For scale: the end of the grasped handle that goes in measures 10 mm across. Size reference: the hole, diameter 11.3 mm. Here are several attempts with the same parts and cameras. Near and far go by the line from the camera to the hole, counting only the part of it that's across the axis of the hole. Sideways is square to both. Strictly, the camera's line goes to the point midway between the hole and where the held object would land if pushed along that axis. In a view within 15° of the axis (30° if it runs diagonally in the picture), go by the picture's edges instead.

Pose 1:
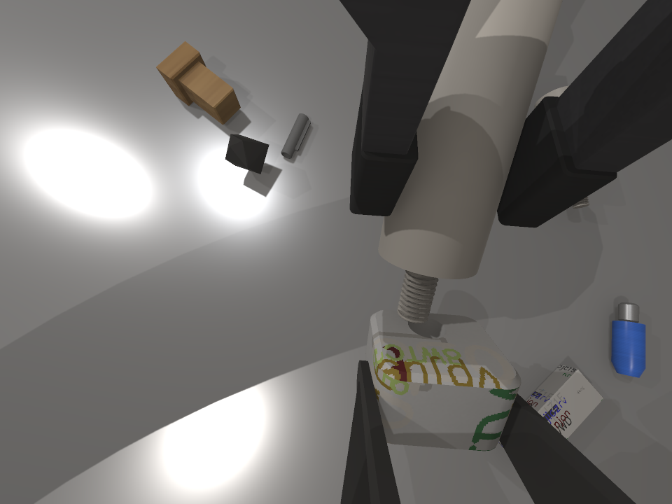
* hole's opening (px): (426, 326)
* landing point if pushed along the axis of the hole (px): (411, 317)

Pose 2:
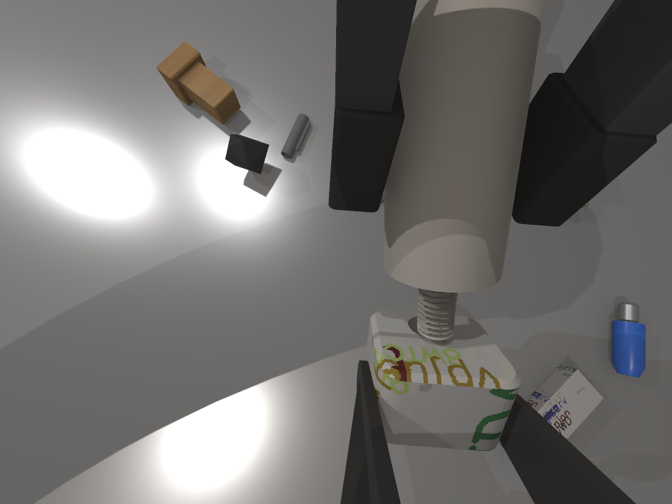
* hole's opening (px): (426, 326)
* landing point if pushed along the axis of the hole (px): (432, 338)

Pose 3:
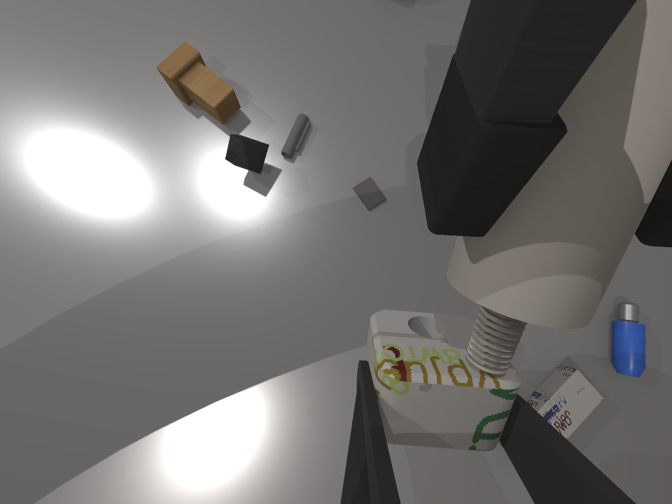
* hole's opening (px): (426, 326)
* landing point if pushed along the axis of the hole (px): (483, 367)
